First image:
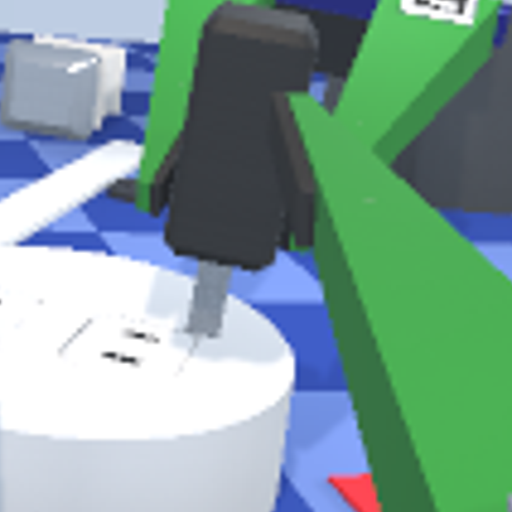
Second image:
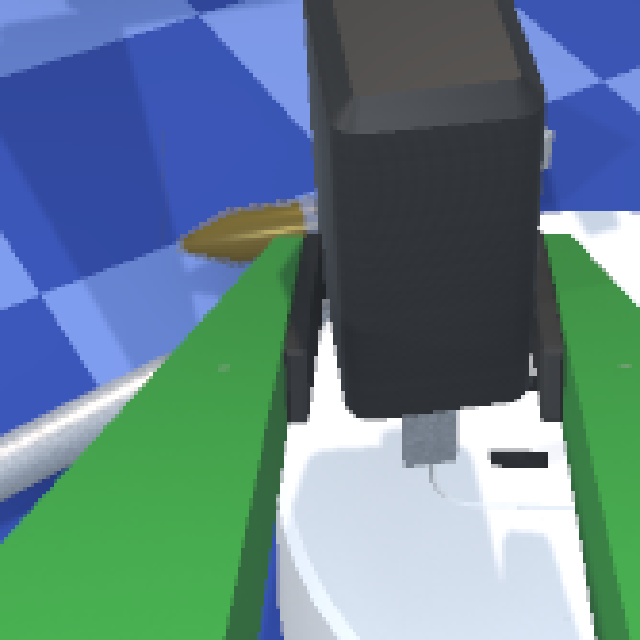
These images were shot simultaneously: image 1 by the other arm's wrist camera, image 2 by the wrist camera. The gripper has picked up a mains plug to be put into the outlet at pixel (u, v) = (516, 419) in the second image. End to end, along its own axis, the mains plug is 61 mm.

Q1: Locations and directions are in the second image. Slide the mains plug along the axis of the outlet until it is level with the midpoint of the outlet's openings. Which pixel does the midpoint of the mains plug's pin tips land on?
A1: (419, 451)
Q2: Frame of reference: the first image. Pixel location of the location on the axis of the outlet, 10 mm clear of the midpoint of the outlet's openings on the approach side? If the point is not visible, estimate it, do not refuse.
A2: (137, 297)
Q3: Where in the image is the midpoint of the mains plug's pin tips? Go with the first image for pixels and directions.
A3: (204, 322)
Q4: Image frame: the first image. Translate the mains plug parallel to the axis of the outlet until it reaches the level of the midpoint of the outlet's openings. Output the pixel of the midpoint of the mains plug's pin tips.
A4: (201, 351)
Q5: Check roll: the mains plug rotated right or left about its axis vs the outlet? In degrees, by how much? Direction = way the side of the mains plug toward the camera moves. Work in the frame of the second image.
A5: Right, 9 degrees
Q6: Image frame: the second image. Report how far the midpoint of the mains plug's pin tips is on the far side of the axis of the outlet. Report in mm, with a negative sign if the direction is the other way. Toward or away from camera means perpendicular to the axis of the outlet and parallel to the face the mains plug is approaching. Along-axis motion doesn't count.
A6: -7.0
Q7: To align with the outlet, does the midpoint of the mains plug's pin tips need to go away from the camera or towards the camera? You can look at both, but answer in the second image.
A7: Away
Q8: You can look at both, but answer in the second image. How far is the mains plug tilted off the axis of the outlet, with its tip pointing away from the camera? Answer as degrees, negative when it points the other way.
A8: 0
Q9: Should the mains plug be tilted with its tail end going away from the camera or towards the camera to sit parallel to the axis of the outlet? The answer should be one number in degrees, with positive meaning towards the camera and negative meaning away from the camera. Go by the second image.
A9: 0
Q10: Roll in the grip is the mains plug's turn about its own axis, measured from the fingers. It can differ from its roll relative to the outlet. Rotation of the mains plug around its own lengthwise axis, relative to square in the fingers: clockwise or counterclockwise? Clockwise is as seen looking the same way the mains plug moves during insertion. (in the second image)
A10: Counterclockwise
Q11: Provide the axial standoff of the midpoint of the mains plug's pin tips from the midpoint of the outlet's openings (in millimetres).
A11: 5.9 mm
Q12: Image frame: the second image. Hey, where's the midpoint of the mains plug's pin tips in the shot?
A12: (421, 420)
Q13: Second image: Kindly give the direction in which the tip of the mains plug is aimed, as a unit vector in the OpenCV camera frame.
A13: [0.02, 0.75, 0.66]
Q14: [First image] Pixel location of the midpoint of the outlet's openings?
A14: (131, 346)
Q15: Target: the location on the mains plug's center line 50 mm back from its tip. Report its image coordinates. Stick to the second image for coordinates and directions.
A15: (418, 101)
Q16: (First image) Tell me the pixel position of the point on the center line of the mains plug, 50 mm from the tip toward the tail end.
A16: (253, 72)
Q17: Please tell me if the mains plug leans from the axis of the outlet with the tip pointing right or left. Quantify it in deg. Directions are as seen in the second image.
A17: Right, 3 degrees
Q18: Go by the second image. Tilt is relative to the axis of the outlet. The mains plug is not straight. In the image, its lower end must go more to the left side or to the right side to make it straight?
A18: left
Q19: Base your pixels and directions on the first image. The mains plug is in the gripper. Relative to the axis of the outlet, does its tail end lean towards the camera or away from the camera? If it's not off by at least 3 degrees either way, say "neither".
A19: neither
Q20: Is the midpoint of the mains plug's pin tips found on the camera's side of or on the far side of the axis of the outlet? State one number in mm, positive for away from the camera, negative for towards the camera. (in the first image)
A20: +2.8
